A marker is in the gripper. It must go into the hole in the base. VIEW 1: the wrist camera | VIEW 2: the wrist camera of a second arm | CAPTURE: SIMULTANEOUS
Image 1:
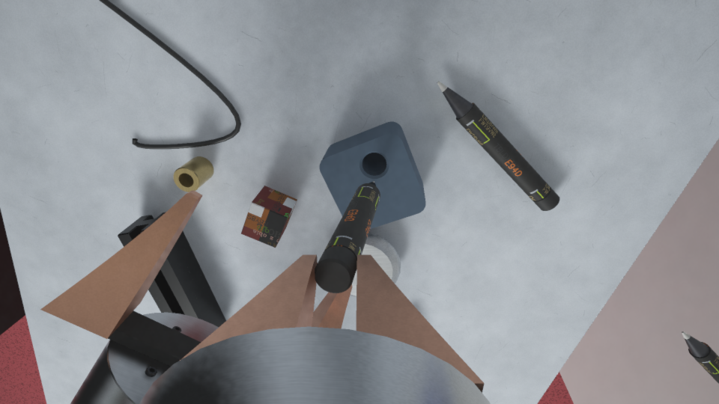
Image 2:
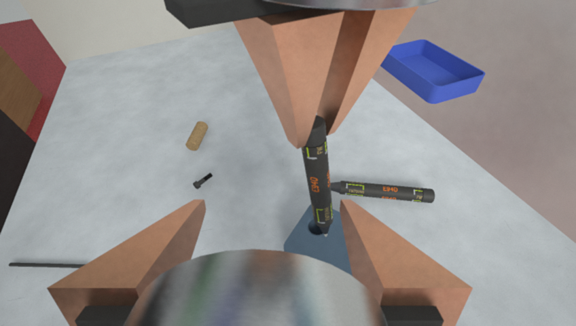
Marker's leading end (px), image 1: (373, 182)
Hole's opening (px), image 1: (374, 165)
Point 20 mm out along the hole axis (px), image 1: (372, 176)
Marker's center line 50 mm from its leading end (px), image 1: (362, 208)
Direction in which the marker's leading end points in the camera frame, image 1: [0.16, -0.34, 0.93]
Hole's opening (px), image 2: (317, 225)
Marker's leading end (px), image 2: (325, 236)
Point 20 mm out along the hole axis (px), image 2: (317, 214)
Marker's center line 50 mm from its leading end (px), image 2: (321, 202)
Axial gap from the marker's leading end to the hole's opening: 0 mm
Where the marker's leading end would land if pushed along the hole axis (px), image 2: (325, 236)
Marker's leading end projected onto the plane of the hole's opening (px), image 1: (373, 182)
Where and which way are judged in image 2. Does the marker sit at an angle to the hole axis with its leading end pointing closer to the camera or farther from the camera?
Closer
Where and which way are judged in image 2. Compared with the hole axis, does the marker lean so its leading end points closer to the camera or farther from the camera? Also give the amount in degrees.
Closer, 2°
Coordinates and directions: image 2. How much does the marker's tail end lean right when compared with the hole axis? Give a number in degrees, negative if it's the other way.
-7
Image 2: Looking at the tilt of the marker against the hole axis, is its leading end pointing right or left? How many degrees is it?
Right, 7°
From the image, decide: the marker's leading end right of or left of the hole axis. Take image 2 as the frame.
Right
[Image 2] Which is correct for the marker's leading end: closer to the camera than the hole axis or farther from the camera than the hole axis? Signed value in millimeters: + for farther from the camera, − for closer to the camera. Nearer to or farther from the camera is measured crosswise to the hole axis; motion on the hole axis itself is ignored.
-9
